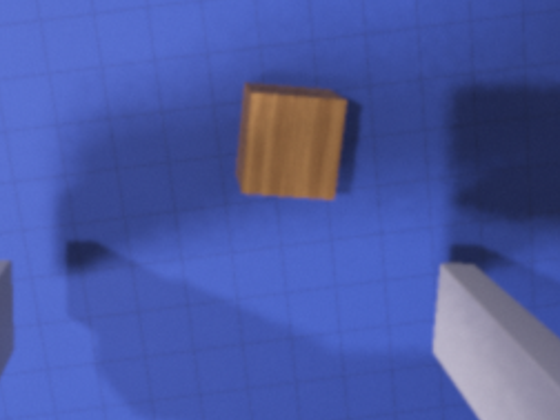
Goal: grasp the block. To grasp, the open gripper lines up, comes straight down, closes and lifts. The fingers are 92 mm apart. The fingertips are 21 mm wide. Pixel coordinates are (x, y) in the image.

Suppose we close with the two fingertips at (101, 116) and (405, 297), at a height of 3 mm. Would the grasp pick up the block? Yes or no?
No
